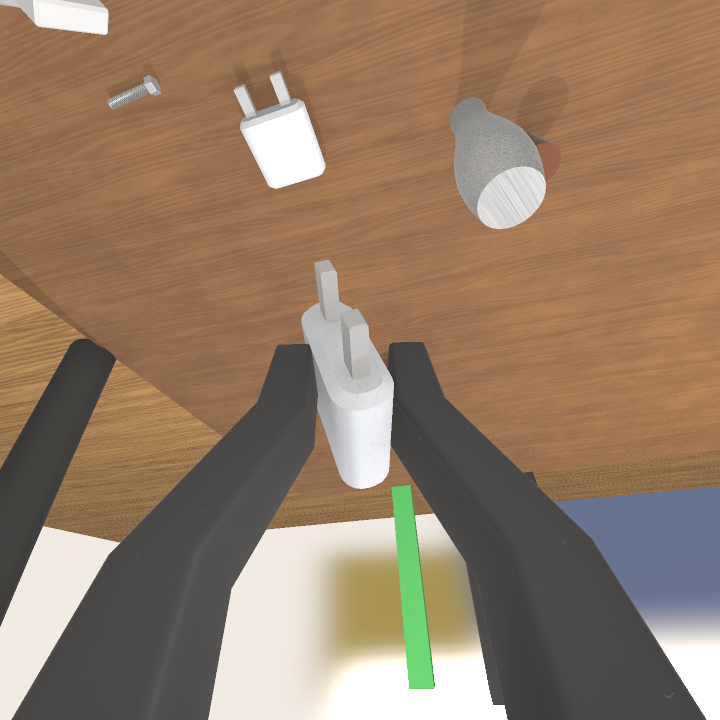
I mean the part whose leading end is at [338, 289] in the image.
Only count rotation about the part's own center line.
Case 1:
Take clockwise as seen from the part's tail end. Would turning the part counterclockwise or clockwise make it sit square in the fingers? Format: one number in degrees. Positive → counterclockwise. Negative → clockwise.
+18

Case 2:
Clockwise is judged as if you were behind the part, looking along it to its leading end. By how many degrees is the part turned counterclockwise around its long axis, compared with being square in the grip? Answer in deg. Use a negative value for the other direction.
-18

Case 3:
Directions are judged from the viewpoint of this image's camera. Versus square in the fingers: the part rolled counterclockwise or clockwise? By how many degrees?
Counterclockwise, 18°

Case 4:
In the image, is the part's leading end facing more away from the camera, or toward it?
Toward

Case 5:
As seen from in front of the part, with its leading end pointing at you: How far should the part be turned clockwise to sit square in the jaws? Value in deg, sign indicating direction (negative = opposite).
+18
